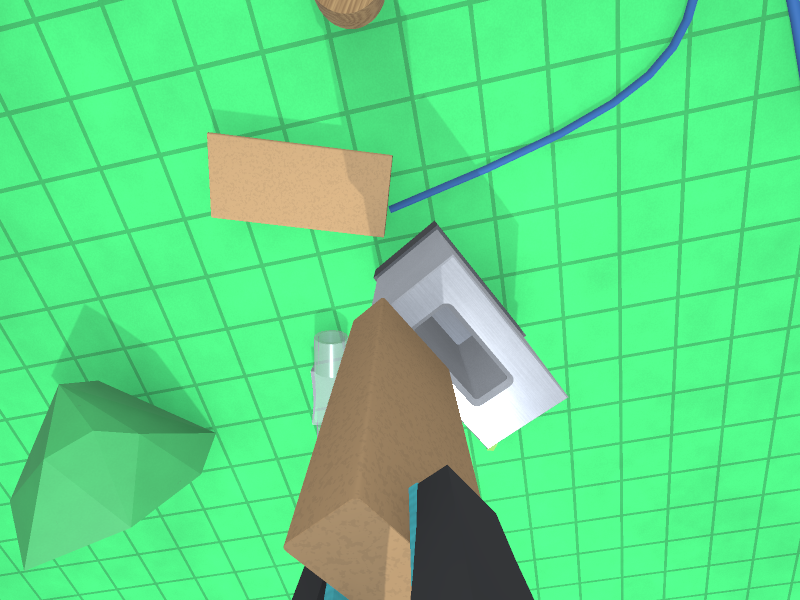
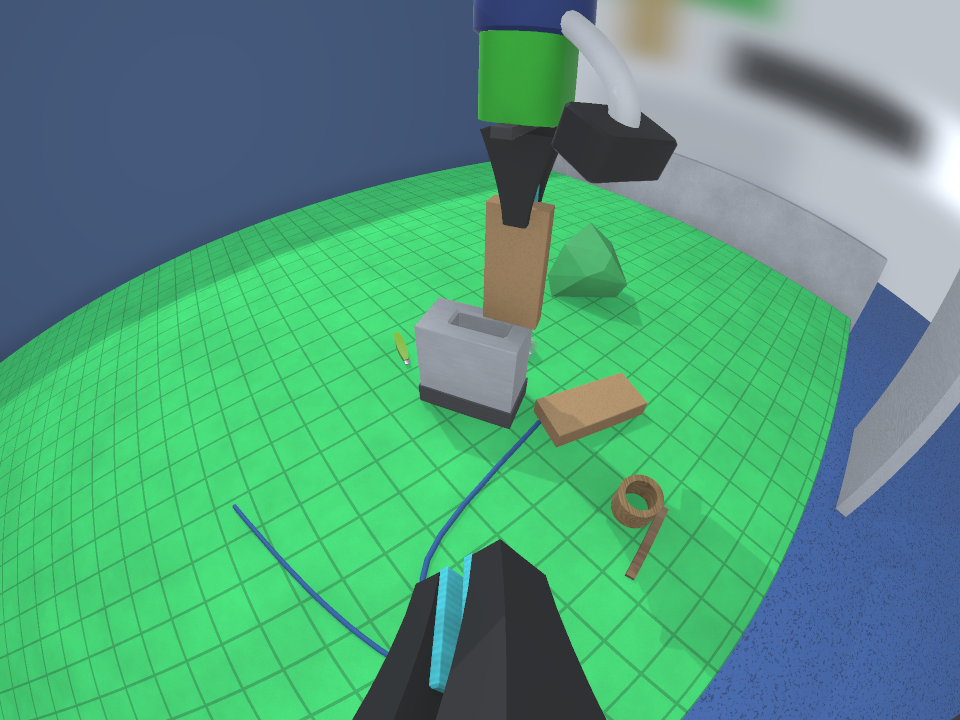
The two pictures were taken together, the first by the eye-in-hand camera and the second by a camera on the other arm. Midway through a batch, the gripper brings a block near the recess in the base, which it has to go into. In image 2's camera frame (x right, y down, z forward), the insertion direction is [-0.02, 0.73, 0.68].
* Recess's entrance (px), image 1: [462, 357]
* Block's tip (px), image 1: [402, 346]
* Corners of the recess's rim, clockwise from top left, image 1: [412, 332], [446, 306], [510, 380], [477, 403]
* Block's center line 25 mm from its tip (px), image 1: [402, 382]
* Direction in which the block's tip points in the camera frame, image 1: [0.00, -0.33, 0.94]
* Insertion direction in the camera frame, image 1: [0.00, -0.33, 0.94]
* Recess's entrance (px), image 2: [480, 322]
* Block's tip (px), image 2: [511, 317]
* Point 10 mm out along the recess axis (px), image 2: [480, 311]
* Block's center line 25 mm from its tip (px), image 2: [514, 288]
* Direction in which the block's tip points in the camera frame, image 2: [-0.02, 0.73, 0.68]
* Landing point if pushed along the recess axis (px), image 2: [511, 317]
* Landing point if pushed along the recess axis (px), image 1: [402, 346]

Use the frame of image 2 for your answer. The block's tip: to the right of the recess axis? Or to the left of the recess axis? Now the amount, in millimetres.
22.0 mm right

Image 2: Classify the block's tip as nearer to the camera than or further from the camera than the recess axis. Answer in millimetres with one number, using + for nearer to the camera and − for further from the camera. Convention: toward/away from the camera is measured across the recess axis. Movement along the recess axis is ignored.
-8.3

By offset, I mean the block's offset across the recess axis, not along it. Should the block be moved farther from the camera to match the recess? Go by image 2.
No
